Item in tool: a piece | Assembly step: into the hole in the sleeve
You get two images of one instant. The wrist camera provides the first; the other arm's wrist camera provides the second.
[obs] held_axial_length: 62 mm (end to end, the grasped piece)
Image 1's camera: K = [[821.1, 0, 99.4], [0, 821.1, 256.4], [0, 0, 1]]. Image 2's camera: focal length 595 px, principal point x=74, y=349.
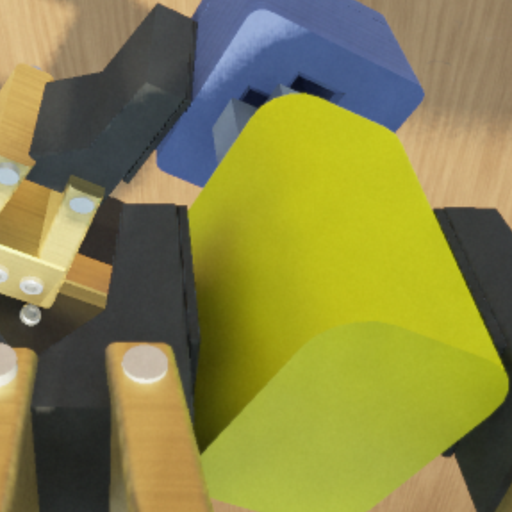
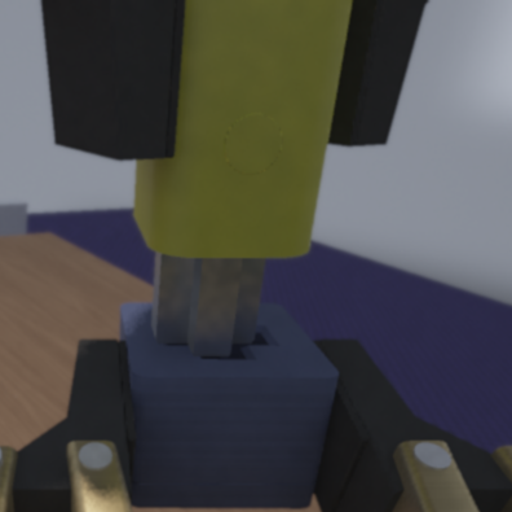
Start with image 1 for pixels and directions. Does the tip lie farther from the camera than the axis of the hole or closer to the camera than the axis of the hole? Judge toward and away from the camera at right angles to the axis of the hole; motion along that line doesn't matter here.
Closer
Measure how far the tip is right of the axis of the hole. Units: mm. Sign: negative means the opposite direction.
-3
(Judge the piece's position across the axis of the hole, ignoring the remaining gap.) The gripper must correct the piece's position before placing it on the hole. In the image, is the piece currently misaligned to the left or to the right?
To the left
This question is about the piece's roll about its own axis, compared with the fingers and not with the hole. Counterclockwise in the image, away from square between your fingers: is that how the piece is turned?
No
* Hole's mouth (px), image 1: x=285, y=130
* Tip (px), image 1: x=266, y=129
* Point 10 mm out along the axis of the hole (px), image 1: x=294, y=165
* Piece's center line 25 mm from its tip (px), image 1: x=289, y=225
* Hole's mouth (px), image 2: x=216, y=334
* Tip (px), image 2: x=201, y=336
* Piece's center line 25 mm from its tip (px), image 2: x=215, y=195
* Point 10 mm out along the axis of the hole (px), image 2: x=222, y=282
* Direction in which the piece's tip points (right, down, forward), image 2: [0.00, 0.91, 0.42]
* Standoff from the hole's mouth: 0 mm
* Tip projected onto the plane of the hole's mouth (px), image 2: x=201, y=337
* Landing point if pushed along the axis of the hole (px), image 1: x=266, y=129
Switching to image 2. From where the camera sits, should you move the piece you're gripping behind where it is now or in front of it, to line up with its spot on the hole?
Behind
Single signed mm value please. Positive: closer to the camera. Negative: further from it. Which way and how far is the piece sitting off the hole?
2
